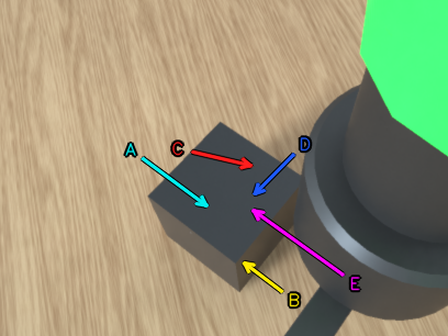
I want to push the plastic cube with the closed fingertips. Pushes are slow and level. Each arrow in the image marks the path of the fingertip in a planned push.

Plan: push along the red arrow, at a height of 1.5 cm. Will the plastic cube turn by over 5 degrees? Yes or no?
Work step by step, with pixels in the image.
The push goes from [192, 151] to [250, 165].
In the image, it goes mostly right.
The center of mass is at [230, 209]. Projected to the push's height, it's at [231, 217].
The push's line passes above the center of mass.
Pushing right, above the center of mass, turns it clockwise.
Answer: Yes
